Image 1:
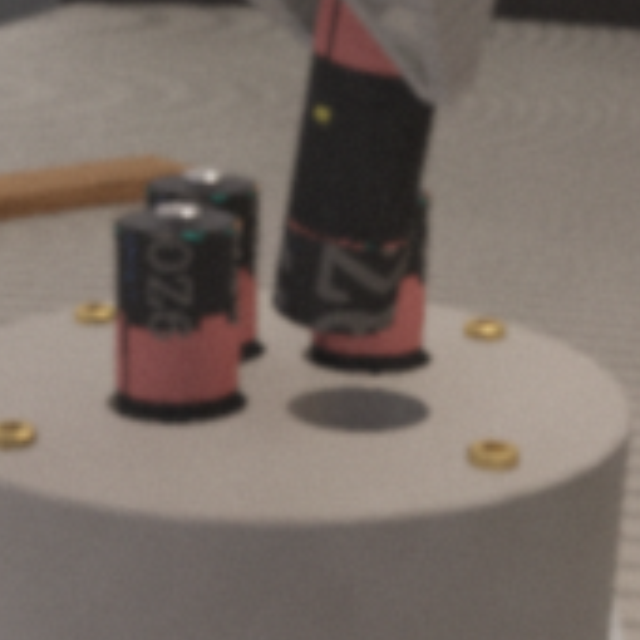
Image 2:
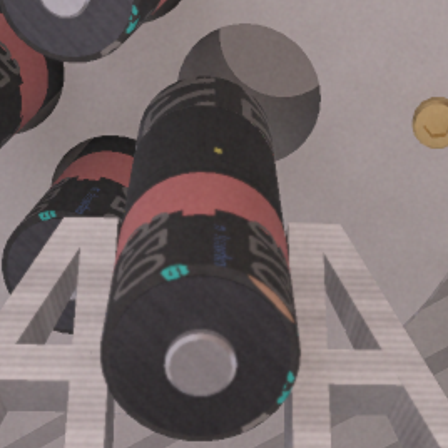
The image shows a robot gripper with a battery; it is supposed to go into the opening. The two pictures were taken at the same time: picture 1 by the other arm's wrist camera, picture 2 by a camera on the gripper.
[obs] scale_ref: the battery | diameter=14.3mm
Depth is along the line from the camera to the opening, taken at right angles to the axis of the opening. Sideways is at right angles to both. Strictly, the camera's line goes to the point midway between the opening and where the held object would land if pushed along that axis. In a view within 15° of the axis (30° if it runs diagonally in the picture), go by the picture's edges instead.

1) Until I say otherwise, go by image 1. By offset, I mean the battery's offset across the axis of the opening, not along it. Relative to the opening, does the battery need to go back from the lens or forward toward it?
Forward toward the lens, 0.8 mm.
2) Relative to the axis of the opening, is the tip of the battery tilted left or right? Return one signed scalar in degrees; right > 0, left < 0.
-8
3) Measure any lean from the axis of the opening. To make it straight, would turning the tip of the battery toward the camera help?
Yes
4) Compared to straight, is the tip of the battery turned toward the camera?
No
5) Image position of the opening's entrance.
(358, 408)
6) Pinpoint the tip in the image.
(332, 313)
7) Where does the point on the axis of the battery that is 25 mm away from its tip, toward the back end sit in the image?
(369, 105)
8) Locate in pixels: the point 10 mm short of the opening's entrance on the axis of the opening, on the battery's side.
(361, 325)
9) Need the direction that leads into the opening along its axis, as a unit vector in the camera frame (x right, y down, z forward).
[-0.04, 0.90, 0.44]
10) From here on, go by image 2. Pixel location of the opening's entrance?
(248, 96)
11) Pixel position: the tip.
(205, 140)
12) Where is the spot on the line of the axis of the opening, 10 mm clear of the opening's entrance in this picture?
(234, 122)
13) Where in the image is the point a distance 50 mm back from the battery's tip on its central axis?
(200, 358)
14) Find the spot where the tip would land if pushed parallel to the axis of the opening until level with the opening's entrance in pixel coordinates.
(223, 109)
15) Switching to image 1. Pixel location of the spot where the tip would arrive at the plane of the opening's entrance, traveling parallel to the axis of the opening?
(329, 405)
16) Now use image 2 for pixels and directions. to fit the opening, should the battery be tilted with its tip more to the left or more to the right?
right
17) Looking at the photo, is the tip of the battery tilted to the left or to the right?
To the left.
